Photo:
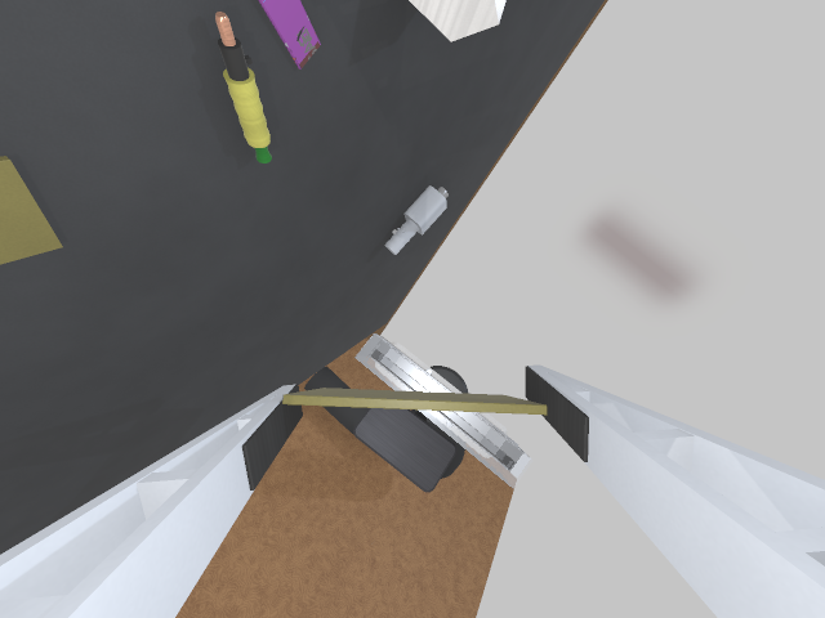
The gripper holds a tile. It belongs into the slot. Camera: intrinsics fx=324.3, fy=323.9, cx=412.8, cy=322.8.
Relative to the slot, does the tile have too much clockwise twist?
No.
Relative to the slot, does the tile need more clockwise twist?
Yes.
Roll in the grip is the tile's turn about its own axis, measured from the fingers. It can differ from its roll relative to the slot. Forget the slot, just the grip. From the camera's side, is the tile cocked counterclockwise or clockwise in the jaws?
clockwise
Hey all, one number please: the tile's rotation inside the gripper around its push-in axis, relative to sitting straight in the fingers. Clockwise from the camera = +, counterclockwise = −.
7°
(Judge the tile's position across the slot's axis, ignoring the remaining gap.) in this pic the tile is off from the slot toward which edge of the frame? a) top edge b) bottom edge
a
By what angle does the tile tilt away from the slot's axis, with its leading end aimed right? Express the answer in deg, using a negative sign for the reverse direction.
-4
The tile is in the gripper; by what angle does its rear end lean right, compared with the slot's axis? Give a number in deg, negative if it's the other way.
4
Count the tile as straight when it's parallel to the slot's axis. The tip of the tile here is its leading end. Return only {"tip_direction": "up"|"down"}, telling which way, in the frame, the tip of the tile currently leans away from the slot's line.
{"tip_direction": "up"}
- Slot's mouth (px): (439, 406)
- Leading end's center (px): (414, 394)
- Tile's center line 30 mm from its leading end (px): (414, 401)
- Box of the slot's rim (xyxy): [370, 349, 515, 469]
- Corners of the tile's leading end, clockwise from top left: (325, 387), (503, 394), (503, 401), (324, 394)
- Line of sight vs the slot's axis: 3 degrees
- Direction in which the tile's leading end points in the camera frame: [0.00, 0.15, 0.99]
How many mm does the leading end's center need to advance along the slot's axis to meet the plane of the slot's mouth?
Hard to tell from nearly end-on: about 0 to 13 mm. A look from the side would help.
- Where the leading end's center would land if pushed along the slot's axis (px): (415, 394)
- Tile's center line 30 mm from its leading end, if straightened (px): (407, 395)
